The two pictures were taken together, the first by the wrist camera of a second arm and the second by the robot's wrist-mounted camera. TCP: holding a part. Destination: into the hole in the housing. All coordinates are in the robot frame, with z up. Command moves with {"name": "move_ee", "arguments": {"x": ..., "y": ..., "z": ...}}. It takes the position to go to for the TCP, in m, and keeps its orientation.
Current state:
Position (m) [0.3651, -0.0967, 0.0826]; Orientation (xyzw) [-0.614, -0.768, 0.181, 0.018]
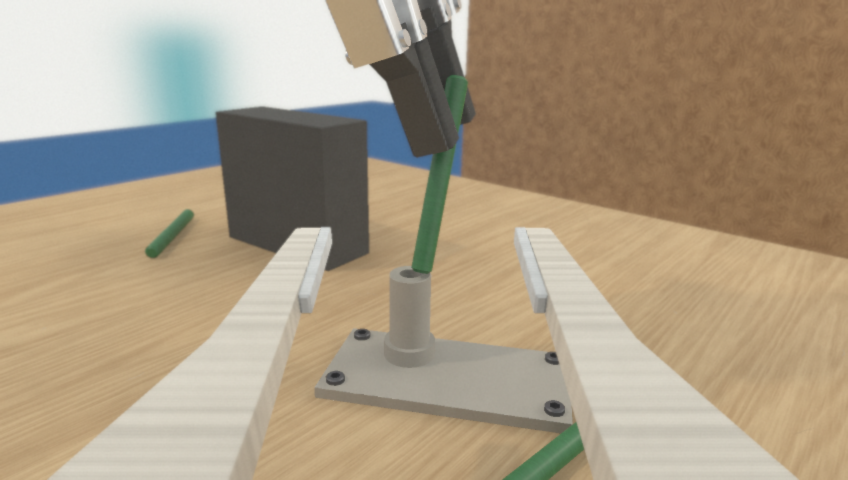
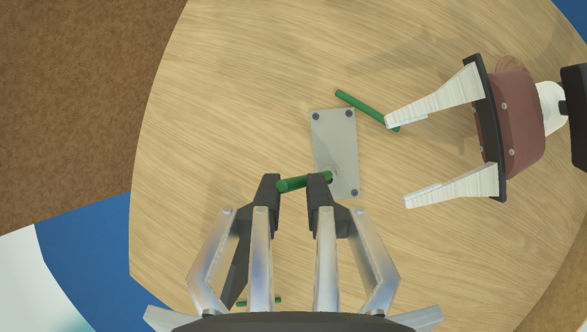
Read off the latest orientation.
[-0.614, -0.768, 0.181, 0.018]
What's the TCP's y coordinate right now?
-0.0967
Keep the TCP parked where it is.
{"name": "move_ee", "arguments": {"x": 0.3651, "y": -0.0967, "z": 0.0826}}
